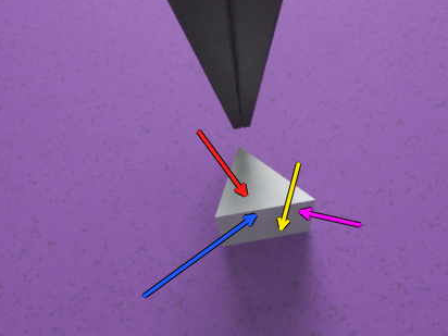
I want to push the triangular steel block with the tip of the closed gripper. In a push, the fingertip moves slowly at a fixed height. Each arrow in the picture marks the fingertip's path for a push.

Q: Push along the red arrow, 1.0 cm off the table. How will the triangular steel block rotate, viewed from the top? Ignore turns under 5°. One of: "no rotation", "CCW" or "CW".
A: CW
